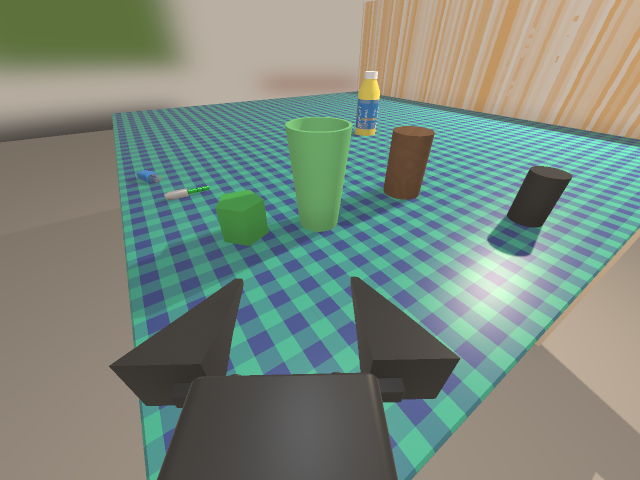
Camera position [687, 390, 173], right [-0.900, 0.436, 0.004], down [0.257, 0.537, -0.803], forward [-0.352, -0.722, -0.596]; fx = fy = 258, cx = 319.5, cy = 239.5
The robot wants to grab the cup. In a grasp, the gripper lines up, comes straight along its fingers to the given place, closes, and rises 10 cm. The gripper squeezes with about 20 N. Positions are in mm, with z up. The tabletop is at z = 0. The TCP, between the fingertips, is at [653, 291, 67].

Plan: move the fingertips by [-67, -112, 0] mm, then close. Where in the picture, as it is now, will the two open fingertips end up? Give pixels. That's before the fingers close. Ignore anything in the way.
[286, 184] and [349, 184]

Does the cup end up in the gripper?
No.

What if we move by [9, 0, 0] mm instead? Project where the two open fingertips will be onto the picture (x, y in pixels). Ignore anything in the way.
[226, 286] and [336, 284]

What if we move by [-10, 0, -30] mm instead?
[266, 309] and [359, 307]

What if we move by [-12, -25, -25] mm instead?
[258, 277] and [343, 276]
